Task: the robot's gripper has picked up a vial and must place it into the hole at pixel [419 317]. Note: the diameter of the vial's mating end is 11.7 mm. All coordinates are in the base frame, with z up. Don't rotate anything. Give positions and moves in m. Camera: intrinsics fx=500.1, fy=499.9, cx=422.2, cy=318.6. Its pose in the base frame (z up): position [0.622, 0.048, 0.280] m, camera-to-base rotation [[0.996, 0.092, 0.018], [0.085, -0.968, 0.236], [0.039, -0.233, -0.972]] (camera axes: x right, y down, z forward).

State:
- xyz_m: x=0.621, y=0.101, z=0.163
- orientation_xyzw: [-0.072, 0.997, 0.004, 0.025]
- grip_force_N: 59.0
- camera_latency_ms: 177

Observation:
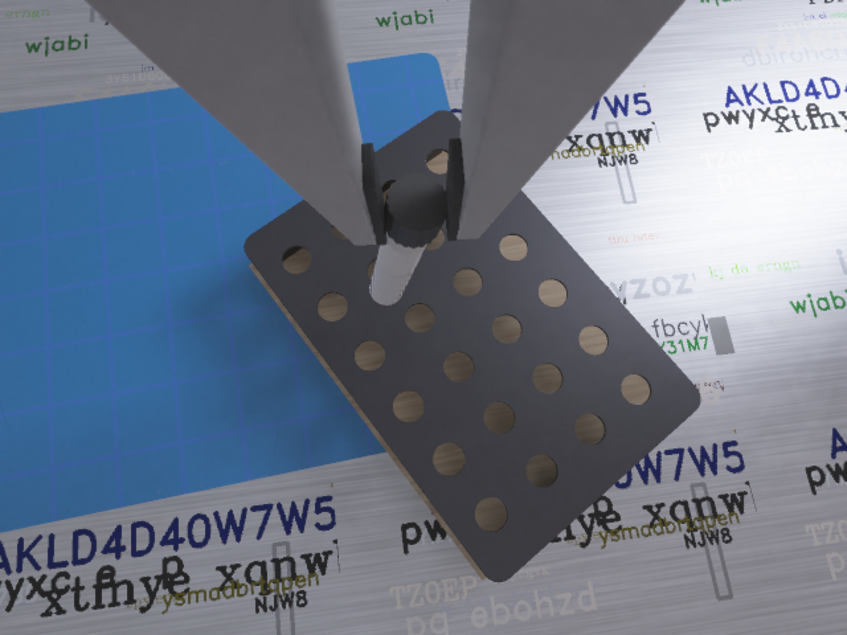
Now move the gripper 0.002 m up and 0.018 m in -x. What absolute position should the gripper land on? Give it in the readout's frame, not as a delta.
x=0.603, y=0.101, z=0.165

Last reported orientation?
[-0.072, 0.997, 0.004, 0.025]
